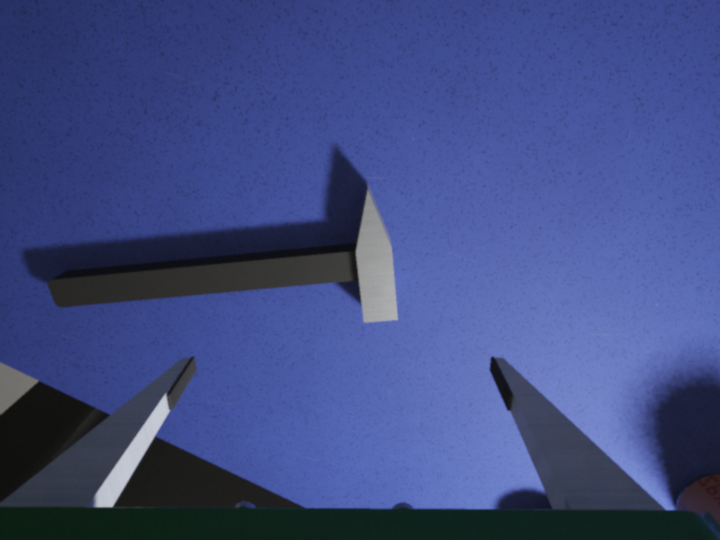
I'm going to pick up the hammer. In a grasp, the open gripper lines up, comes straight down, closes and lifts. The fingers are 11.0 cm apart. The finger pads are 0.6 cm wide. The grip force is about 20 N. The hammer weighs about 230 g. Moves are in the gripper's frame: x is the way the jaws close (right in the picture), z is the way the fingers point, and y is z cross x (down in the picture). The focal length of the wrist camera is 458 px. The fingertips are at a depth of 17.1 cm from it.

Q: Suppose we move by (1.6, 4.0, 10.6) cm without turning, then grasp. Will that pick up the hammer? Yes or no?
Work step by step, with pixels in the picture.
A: Open fingertips: (289, 324) and (466, 324)
Their height above the table: 1.2 cm
Way in: clear.
Between the pads: nothing. They close 0.3 cm to the side of it.
Answer: No

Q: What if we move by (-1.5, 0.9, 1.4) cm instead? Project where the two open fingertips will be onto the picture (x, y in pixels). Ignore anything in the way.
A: (175, 362) and (442, 362)

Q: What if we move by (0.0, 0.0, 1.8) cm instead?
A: (211, 339) and (479, 338)

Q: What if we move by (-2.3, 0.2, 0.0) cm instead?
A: (137, 368) and (428, 368)

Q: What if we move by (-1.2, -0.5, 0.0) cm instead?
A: (161, 352) and (458, 351)

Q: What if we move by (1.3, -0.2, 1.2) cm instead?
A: (237, 341) and (515, 341)

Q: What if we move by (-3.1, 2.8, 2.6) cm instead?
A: (157, 384) and (400, 385)

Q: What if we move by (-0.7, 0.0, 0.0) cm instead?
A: (176, 363) and (470, 363)

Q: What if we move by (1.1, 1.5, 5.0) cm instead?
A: (257, 332) and (483, 332)
